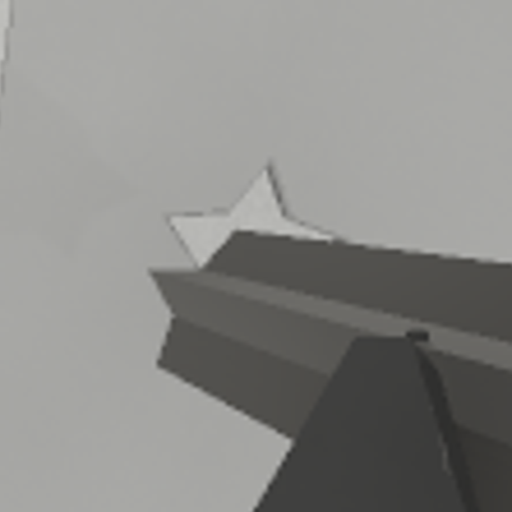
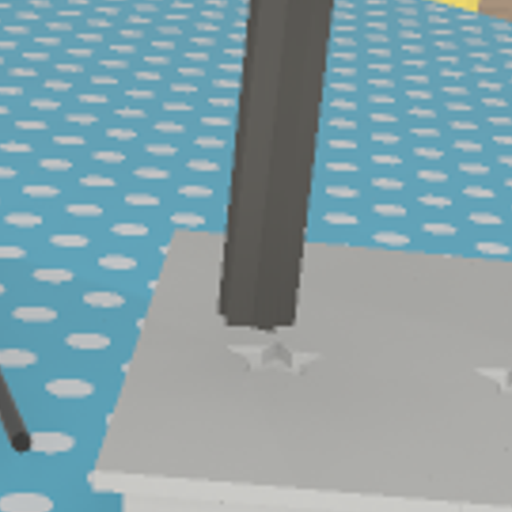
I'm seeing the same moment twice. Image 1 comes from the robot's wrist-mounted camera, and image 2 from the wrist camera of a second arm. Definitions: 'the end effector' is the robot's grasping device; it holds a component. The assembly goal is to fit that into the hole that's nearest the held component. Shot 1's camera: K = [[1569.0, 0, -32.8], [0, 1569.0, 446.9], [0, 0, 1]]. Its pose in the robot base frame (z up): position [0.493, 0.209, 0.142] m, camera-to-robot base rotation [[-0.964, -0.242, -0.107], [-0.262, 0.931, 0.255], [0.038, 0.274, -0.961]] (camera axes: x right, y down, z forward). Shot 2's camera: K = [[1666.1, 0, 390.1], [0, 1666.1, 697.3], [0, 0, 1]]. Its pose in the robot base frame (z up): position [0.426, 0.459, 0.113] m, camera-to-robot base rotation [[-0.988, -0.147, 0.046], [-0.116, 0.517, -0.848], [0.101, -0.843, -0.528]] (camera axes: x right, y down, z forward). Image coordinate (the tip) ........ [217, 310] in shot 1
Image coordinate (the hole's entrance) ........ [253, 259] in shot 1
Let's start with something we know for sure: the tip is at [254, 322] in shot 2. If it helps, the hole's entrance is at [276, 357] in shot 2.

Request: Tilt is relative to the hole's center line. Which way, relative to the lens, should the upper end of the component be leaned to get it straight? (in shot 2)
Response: Toward the lens
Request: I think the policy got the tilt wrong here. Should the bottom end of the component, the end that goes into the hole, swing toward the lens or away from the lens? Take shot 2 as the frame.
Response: away
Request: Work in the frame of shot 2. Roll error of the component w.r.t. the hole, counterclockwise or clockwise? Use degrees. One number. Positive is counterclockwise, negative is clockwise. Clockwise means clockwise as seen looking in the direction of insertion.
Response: -4.4
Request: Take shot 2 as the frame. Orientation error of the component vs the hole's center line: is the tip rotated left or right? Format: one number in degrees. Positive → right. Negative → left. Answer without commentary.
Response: -2.9
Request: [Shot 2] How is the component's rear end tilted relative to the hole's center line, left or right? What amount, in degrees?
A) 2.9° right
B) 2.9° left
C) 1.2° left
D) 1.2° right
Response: A
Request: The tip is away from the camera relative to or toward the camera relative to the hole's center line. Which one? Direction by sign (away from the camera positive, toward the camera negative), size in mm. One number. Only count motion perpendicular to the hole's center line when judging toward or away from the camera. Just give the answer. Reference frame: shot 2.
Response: -3
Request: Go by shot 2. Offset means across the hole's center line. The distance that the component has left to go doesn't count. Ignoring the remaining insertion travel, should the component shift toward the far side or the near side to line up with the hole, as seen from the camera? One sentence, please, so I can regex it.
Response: It should shift toward the far side.
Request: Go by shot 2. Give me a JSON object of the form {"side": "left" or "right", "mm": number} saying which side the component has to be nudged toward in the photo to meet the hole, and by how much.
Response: {"side": "right", "mm": 4}
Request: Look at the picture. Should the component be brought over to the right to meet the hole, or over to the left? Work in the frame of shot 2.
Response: right
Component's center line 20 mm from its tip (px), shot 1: [300, 337]
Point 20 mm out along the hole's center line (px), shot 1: [318, 308]
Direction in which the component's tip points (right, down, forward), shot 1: [-0.10, -0.17, 0.98]
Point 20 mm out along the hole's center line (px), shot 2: [285, 226]
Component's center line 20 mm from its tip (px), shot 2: [269, 183]
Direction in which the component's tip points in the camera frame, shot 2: [-0.15, 0.89, 0.43]
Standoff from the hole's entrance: 6 mm
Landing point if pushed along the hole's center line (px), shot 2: [251, 363]
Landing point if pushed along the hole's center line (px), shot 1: [201, 294]
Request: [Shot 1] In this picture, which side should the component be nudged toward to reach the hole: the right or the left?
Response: It should be nudged toward the right.
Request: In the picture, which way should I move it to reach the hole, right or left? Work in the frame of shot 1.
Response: right
